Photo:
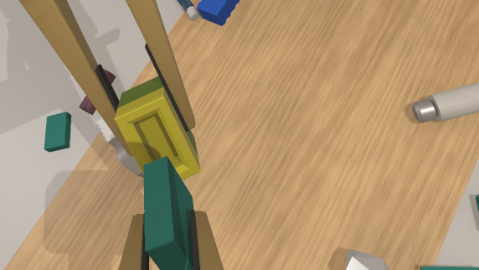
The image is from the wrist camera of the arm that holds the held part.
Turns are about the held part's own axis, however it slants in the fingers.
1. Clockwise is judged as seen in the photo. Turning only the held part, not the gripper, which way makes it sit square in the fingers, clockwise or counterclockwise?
clockwise
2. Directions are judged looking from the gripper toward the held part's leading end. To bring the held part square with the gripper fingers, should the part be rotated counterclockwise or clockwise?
clockwise
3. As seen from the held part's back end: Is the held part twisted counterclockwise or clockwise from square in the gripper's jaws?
counterclockwise
